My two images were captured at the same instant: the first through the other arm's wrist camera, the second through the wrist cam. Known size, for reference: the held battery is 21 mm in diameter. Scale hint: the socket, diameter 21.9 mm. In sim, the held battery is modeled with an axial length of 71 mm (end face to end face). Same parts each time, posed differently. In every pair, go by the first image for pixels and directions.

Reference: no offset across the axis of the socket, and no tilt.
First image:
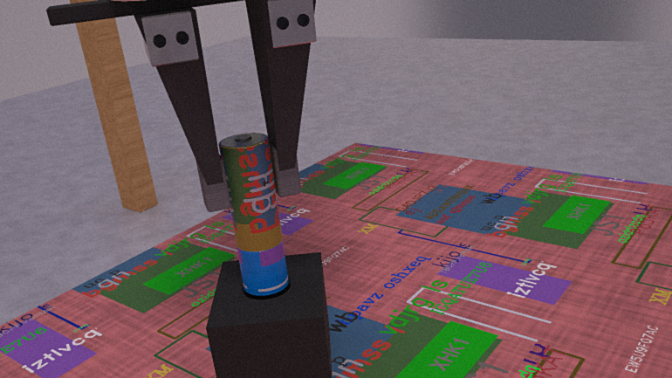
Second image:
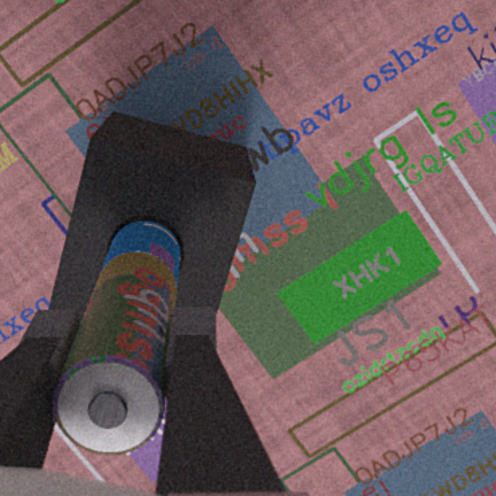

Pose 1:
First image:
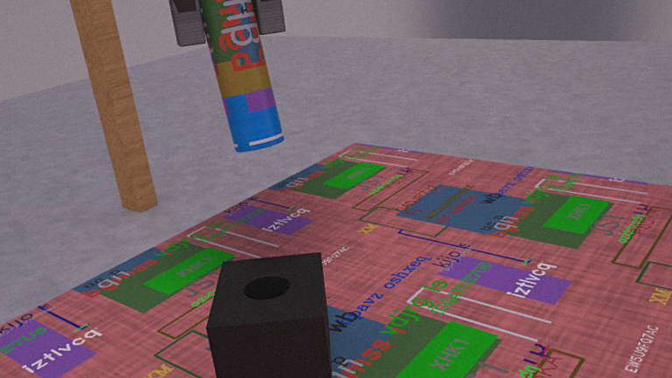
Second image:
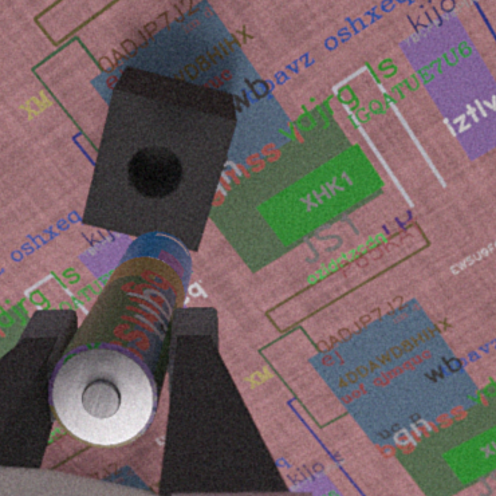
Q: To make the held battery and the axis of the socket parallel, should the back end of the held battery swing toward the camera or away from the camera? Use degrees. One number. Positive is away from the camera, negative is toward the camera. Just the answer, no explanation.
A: -9
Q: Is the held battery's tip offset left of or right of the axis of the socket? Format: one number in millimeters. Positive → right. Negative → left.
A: 6
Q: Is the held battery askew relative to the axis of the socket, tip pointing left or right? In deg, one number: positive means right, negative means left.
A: 5
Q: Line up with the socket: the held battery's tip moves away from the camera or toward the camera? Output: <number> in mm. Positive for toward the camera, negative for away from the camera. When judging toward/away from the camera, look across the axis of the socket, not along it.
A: -2
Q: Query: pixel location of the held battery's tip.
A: x=260, y=146
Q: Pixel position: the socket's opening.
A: x=266, y=286
